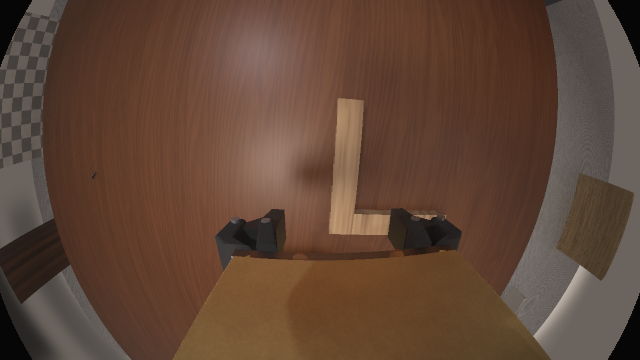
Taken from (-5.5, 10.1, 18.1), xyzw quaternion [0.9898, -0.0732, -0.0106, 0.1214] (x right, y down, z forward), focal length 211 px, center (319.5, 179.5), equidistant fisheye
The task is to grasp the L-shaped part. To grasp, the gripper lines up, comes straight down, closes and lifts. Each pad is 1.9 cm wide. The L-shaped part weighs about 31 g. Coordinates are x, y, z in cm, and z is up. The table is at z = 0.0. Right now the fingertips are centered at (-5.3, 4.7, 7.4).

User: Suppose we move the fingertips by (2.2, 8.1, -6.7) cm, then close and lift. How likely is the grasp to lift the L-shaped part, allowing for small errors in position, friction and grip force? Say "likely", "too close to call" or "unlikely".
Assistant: too close to call

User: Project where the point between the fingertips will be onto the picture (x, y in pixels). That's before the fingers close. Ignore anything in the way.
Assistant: (344, 92)

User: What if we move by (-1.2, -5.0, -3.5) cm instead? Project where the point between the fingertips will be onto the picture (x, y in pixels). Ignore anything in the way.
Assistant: (327, 261)

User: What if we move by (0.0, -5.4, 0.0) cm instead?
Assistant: (346, 292)

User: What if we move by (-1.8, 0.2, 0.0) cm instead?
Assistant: (307, 225)
